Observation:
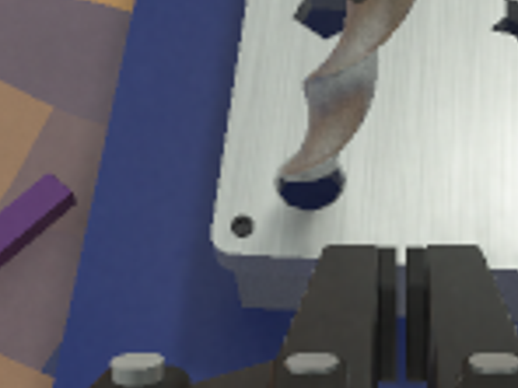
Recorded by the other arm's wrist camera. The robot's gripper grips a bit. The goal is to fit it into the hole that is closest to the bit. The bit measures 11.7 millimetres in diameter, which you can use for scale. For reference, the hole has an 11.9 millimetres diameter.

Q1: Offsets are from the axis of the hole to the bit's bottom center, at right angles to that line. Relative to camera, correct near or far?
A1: Far
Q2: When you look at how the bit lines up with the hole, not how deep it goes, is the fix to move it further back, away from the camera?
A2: Yes
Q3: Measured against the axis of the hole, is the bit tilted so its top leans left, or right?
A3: right
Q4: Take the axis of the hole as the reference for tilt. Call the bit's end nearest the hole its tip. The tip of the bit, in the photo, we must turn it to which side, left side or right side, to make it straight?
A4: right
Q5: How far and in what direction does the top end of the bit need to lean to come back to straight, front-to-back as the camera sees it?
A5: 2° away from the camera
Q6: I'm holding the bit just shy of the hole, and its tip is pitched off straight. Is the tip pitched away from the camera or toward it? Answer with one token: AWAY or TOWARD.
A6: AWAY
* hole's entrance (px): [309, 180]
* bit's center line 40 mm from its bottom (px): [362, 27]
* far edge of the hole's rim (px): [307, 154]
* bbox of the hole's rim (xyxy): [277, 154, 342, 207]
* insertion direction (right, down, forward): [-0.02, 0.50, 0.86]
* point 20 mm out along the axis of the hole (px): [304, 115]
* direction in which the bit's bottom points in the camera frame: [-0.26, 0.47, 0.84]
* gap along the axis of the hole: 7.7 mm
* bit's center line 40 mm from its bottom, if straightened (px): [297, 18]
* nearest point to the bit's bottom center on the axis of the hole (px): [307, 156]
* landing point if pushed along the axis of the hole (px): [311, 191]
